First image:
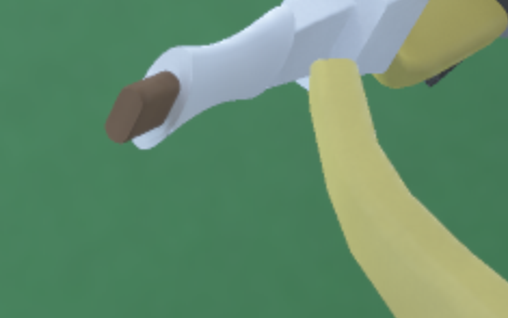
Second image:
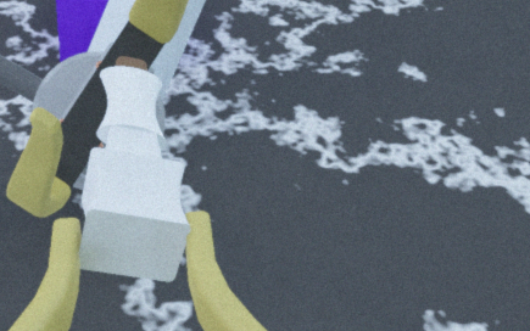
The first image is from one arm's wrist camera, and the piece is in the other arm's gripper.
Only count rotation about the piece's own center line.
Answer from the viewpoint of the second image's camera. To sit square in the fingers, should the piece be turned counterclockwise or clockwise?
counterclockwise
